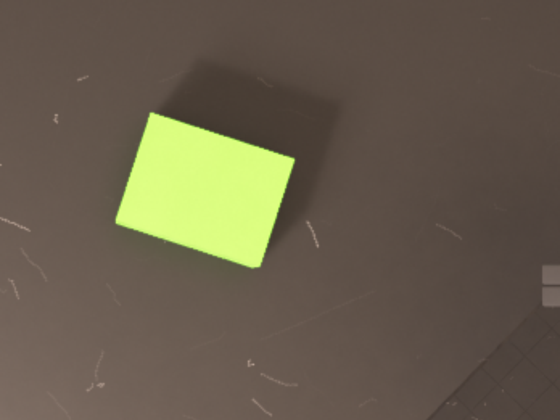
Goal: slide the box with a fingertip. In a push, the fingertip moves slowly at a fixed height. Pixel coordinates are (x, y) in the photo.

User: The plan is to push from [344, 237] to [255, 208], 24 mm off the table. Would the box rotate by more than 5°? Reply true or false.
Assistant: false

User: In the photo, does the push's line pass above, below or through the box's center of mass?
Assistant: Through it

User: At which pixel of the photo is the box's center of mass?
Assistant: [203, 192]

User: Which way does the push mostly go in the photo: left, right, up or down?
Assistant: left
